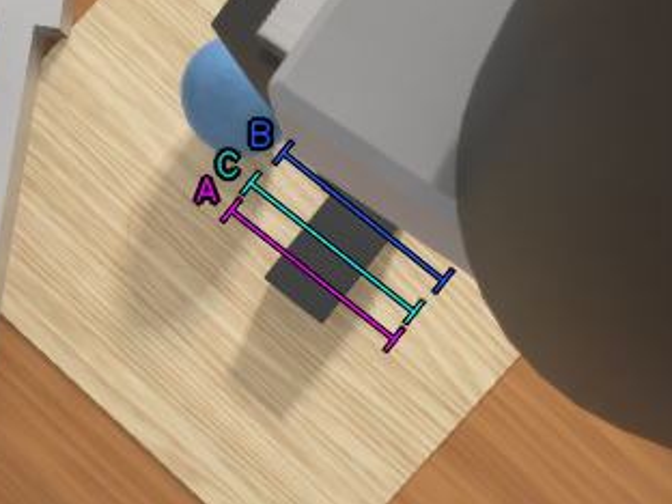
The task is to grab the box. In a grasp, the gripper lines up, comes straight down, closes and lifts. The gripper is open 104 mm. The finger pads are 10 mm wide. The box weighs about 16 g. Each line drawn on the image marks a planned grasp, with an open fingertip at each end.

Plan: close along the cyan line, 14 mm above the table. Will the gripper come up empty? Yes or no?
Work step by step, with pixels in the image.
Open fingertips: [250, 183] and [413, 312]
Way in: clear.
The fingers overlap it by 11 mm from their tips.
Width at the pads: 34 mm
Once gripped, the pads press on it head-on.
Weight: about 16 g
Center of mass: [339, 244], 4 mm horizontally from the middle of where it's gripped
The pads can hold that.
Answer: No
